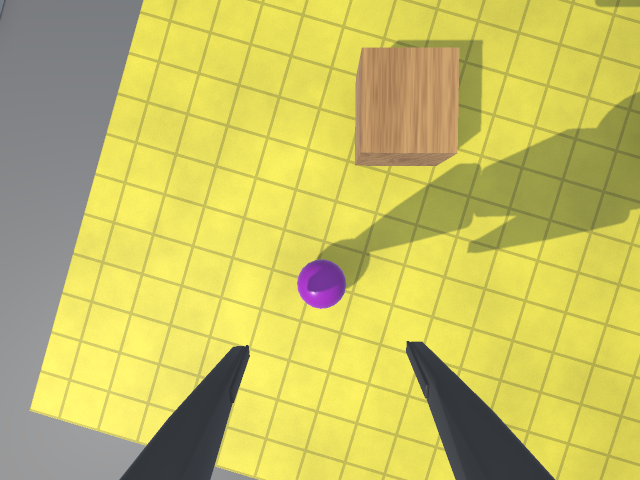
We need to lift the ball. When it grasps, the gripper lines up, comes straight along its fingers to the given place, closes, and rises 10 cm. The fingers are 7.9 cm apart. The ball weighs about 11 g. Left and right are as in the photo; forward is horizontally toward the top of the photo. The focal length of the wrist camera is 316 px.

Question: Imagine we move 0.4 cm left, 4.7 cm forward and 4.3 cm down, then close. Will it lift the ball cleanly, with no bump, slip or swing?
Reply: No

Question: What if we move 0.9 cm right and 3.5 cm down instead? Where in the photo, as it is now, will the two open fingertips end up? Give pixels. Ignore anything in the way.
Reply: (277, 329) and (406, 326)

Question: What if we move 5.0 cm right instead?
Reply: (348, 351) and (506, 346)
